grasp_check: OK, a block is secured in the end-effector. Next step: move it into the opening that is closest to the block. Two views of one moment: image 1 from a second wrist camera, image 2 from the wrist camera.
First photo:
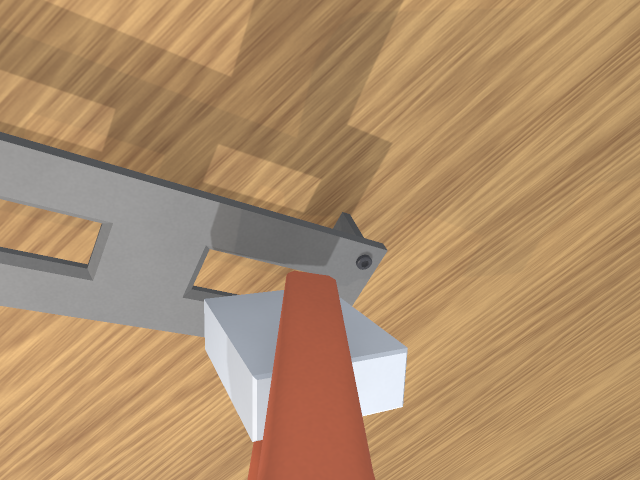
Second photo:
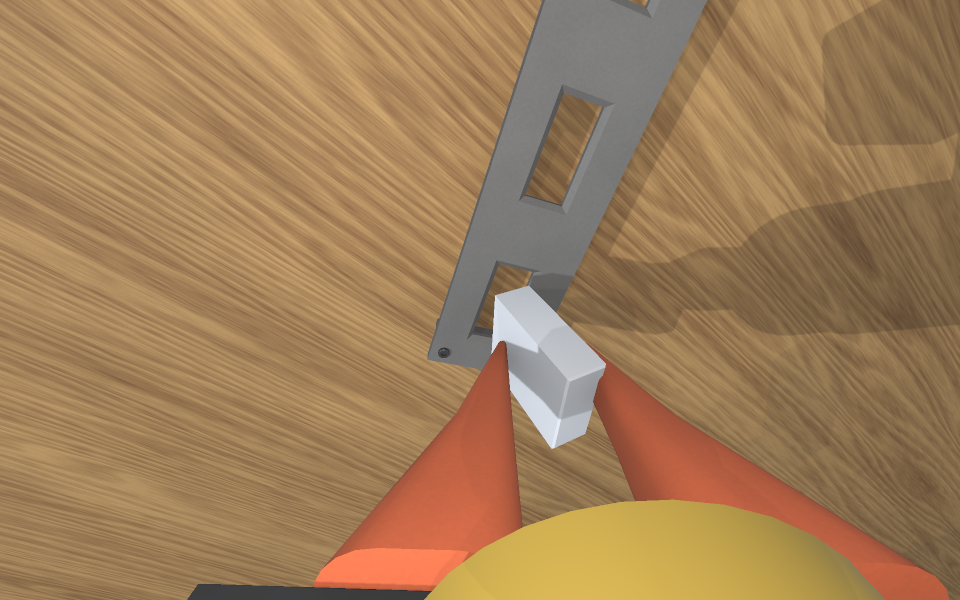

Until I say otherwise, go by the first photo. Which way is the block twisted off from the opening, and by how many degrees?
Counterclockwise, 18°
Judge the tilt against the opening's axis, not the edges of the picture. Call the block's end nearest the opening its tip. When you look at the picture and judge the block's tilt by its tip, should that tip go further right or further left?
The tip should go further right.
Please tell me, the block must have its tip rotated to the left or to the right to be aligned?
To the right.
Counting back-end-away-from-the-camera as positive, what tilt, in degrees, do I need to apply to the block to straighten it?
18 degrees
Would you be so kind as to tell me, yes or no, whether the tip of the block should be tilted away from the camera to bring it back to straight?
No
